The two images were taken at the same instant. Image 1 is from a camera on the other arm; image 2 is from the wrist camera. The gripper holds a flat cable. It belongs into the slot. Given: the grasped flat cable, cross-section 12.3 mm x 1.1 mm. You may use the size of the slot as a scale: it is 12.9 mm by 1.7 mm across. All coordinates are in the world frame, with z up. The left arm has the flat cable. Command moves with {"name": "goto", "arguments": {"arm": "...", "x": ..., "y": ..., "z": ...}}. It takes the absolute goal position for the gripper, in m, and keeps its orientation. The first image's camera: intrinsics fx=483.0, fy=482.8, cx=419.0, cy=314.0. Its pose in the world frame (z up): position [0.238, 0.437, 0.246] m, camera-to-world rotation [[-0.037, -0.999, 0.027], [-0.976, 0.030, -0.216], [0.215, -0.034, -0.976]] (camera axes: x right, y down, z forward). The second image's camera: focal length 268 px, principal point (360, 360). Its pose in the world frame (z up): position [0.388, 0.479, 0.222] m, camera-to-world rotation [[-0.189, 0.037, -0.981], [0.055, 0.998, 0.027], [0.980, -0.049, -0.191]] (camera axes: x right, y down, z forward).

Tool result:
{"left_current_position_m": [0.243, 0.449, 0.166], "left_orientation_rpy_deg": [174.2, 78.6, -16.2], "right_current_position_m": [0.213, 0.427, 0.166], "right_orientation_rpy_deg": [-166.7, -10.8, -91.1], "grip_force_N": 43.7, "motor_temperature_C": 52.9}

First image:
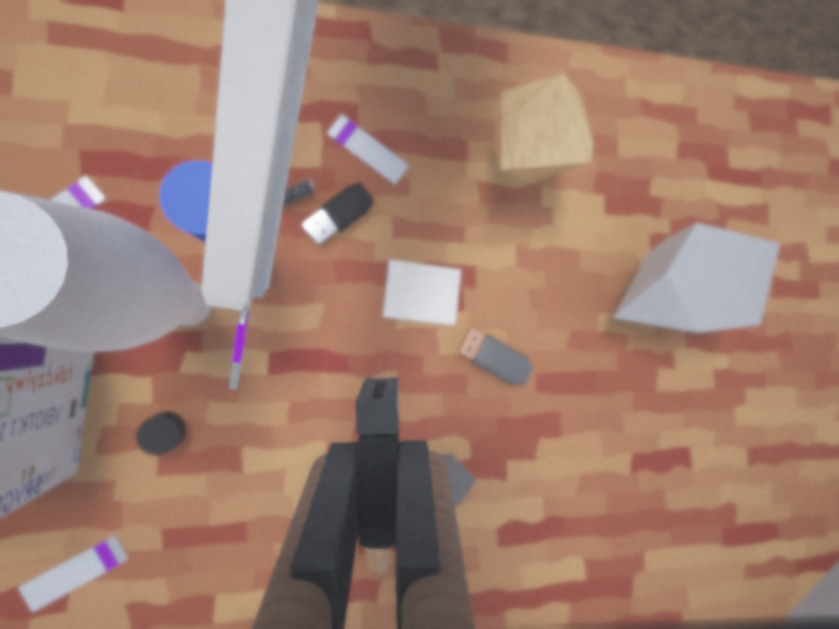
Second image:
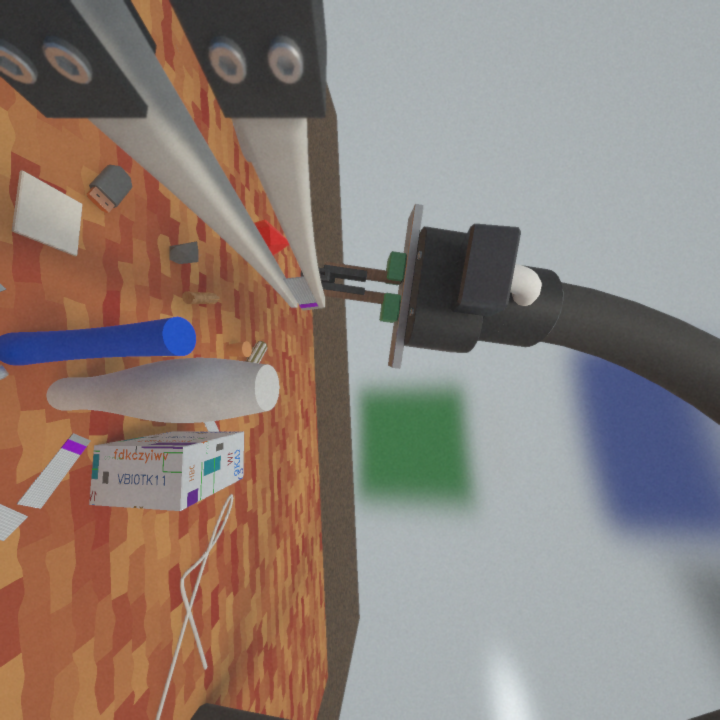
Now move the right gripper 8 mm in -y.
{"name": "goto", "arguments": {"arm": "right", "x": 0.213, "y": 0.419, "z": 0.166}}
